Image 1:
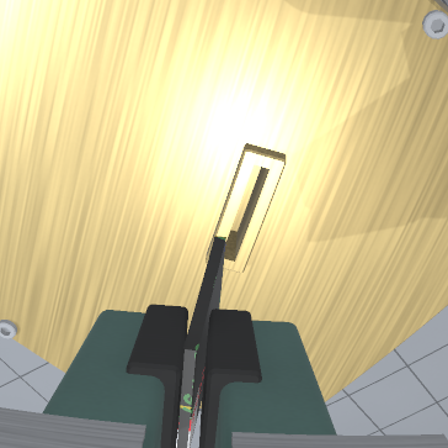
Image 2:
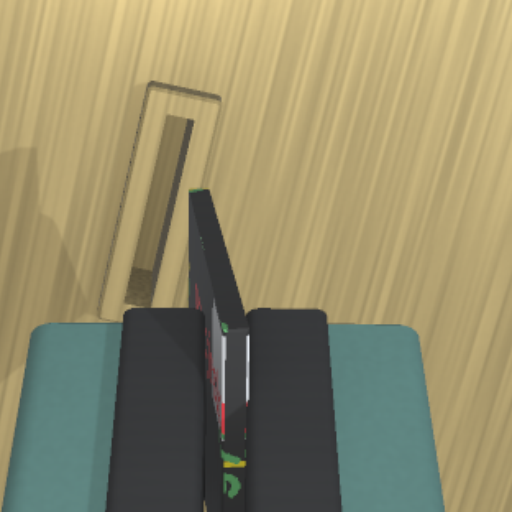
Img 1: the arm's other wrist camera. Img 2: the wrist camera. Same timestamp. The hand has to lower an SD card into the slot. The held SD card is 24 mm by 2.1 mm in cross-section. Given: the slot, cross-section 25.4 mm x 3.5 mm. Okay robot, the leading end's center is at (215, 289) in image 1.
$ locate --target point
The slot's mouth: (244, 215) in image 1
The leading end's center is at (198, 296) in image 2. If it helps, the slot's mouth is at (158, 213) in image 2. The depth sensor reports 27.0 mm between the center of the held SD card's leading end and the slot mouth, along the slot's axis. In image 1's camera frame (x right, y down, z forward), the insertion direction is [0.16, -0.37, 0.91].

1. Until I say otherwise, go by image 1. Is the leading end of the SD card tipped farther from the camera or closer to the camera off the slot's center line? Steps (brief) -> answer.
Leading end at (215, 289)
30 mm back along its center line: (188, 397)
If it were straight, that would be at (201, 403)
The difference has a component of 4.2 px closer to the camera
At about 4.28 px/mm, that's 4.2 / 4.28 = 1.0 mm
Its tail end leans asin(1.0 / 30) = 2° that way, so its leading end points farther from the camera
=> Farther
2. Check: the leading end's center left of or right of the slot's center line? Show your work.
Leading end at (215, 289), slot at (244, 215)
Gap along the axis ≈ 27.0 mm
Pushed straight in, it lands at (224, 214)
Its miss has a component of 19.9 px left
Scale that way ≈ 4.5 px/mm
Offset = 19.9 / 4.5 = 4.4 mm
=> Left
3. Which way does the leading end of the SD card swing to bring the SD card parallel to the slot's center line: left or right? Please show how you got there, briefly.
Leading end at (215, 289)
30 mm back along its center line: (188, 397)
If it were straight, that would be at (201, 403)
The difference has a component of 13.8 px left
At about 6.41 px/mm, that's 13.8 / 6.41 = 2.2 mm
Its tail end leans asin(2.2 / 30) = 4° that way, so its leading end points right
=> Left
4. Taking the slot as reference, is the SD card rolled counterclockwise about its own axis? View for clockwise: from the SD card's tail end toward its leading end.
Yes
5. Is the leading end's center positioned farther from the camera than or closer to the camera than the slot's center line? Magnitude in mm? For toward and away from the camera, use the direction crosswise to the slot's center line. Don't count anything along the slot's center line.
Farther, 0.3 mm
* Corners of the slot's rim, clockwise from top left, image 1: (254, 164), (269, 169), (234, 261), (220, 257)
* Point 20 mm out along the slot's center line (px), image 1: (240, 268)
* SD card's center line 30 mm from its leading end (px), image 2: (231, 452)
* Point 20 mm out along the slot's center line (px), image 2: (156, 274)
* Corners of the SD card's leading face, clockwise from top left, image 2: (188, 188), (208, 187), (207, 399), (187, 400)
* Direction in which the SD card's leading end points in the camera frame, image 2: [-0.13, -0.29, 0.95]
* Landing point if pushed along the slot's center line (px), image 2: (194, 210)
